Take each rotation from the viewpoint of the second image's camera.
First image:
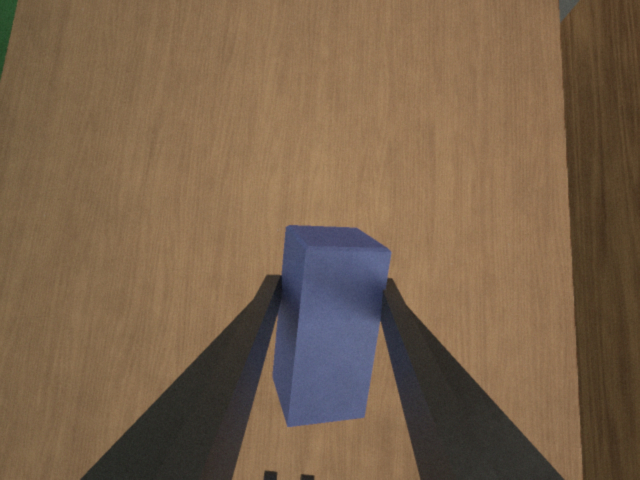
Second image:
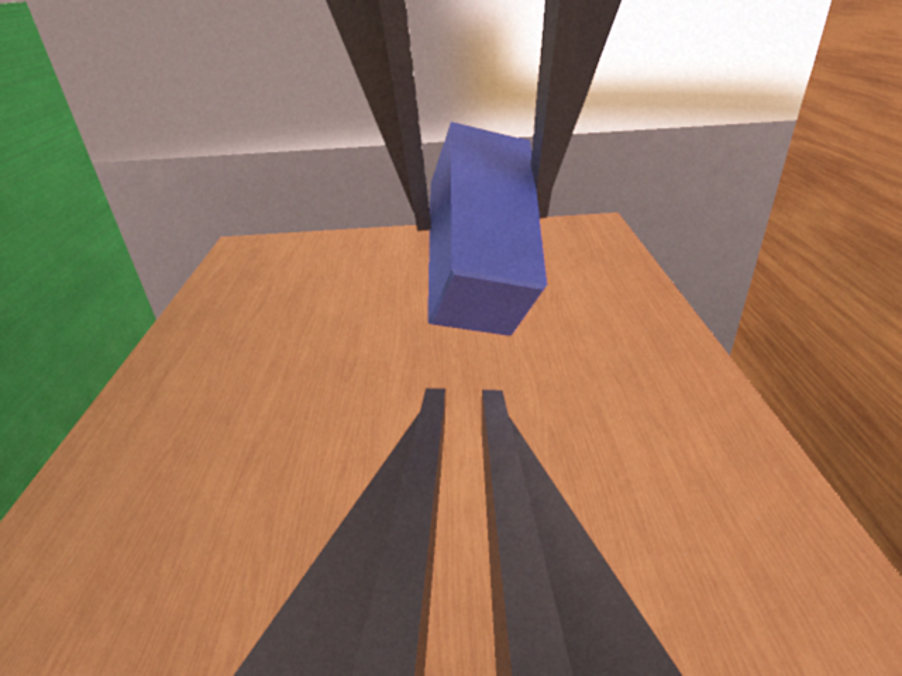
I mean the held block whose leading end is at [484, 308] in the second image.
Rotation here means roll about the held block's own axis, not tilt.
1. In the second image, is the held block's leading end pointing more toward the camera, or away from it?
toward
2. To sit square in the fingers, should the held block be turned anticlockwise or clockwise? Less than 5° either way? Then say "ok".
anticlockwise
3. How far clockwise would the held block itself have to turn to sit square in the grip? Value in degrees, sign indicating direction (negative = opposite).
-18
